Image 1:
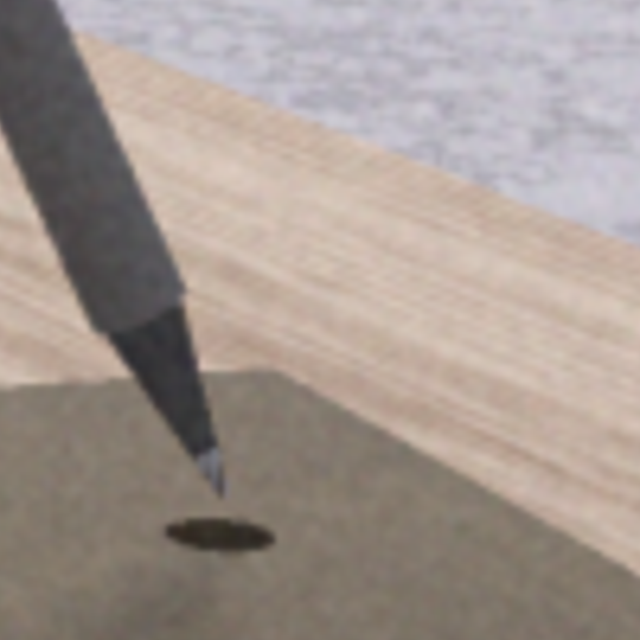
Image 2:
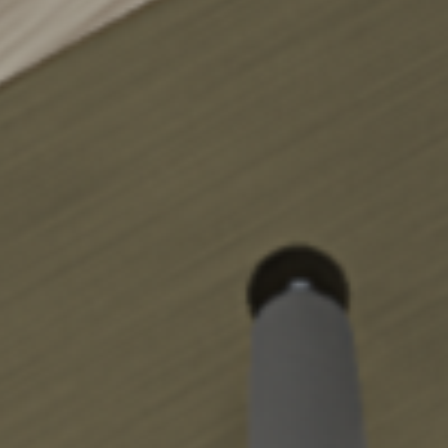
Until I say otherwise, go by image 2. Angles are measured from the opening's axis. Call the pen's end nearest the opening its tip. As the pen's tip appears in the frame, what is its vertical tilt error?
Tip tilted up
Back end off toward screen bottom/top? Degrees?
Toward screen bottom, 28°
